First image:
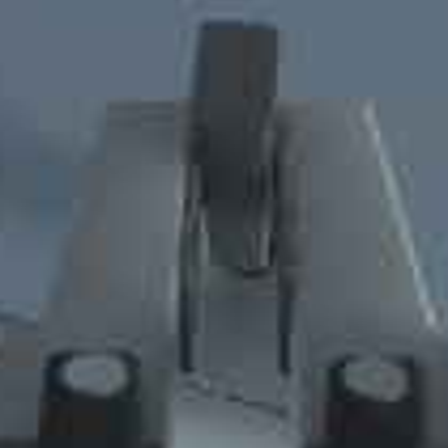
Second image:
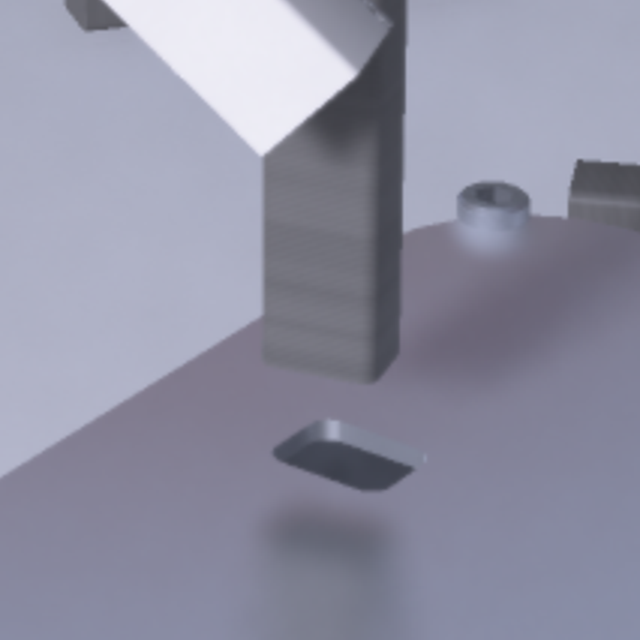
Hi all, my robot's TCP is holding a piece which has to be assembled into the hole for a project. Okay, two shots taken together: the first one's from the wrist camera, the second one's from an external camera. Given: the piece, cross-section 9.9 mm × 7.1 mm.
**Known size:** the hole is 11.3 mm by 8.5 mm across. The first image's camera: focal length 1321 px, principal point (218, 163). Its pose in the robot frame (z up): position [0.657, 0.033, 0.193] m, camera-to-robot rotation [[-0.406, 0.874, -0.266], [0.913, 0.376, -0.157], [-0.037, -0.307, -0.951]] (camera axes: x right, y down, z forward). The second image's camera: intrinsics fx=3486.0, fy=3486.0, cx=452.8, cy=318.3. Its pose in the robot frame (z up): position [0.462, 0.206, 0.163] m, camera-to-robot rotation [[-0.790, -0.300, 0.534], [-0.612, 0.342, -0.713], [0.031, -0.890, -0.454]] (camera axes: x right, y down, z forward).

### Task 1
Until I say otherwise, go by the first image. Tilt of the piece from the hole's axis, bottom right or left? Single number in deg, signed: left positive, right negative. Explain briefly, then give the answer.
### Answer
Bottom at (242, 231)
50 mm back along its center line: (235, 90)
If it were straight, that would be at (231, 88)
The difference has a component of 4.4 px right
At about 11.14 px/mm, that's 4.4 / 11.14 = 0.4 mm
Its rear end leans asin(0.4 / 50) = 0° that way
Answer: 0
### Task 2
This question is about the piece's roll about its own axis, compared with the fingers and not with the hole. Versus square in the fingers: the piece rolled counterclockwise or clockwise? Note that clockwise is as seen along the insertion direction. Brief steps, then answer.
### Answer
Across its bottom, its midline runs from (214, 228) to (270, 233)
Square in the fingers, that would run from (214, 230) to (270, 231)
So it's rolled about 4° clockwise
Answer: clockwise
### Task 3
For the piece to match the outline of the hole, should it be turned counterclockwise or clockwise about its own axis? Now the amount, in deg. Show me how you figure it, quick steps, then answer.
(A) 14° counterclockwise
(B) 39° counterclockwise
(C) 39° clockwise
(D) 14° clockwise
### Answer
Across its bottom, its midline runs from (214, 228) to (270, 233)
Matched to the hole, that would run from (215, 222) to (269, 239)
So it's rolled about 14° counterclockwise
Answer: D
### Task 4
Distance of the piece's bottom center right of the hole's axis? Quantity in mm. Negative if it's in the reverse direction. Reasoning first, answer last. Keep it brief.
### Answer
Bottom at (242, 231), hole at (249, 233)
Gap along the axis ≈ 8.4 mm
Pushed straight in, it lands at (243, 247)
Its miss has a component of 6.0 px left
Scale that way ≈ 7.58 px/mm
Offset = 6.0 / 7.58 = 0.8 mm
Answer: -0.8
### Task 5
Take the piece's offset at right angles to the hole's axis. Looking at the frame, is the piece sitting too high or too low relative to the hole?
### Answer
Too low
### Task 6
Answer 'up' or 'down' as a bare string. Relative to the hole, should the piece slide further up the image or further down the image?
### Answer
up
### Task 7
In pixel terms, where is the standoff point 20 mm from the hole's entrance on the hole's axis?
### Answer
(246, 190)
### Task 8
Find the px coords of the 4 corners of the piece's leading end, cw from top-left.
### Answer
(218, 191), (273, 196), (267, 271), (210, 266)
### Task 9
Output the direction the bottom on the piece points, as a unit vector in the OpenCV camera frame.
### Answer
[0.03, 0.30, 0.95]
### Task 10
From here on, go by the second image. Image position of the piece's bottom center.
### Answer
(331, 356)
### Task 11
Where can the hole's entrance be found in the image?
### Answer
(349, 455)
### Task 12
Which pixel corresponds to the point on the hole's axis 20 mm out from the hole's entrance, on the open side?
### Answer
(354, 233)
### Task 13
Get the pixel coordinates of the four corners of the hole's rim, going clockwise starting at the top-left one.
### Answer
(262, 455), (322, 415), (436, 454), (377, 496)
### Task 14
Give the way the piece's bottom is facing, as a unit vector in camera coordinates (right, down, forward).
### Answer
[-0.03, 0.89, 0.46]
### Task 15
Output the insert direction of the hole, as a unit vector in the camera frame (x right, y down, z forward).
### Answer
[-0.03, 0.89, 0.45]
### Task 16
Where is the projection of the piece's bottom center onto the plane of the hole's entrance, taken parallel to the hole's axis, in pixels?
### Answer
(329, 447)
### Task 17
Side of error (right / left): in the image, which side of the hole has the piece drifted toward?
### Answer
Left
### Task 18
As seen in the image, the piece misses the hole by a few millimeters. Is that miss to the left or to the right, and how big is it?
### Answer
To the left, 1.6 mm
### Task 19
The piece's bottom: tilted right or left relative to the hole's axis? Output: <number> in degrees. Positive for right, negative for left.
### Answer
0
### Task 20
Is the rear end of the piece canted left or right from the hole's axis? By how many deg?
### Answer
0°
